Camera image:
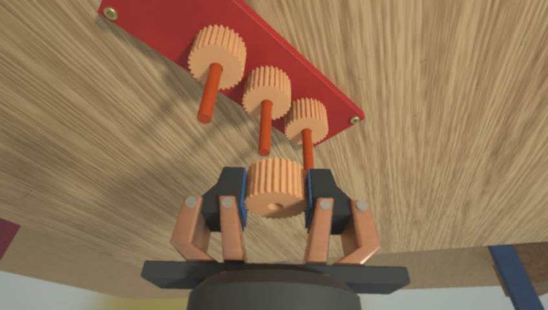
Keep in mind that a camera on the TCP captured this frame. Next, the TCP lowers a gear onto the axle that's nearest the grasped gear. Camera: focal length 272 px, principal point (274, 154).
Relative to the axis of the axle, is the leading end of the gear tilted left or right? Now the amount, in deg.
0°
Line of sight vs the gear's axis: 58°
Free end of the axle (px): (263, 152)
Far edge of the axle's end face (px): (263, 156)
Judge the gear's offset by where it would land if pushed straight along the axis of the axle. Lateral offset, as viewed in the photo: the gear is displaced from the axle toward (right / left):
Right
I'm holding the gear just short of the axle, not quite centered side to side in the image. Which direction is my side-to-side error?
Rightward.
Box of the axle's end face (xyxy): [257, 149, 270, 156]
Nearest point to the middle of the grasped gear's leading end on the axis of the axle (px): (262, 173)
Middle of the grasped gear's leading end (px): (276, 174)
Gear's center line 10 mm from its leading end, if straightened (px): (275, 192)
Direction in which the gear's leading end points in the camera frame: [0.02, -0.81, 0.59]
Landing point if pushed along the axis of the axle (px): (276, 154)
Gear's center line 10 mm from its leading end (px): (275, 192)
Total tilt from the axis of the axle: 0°
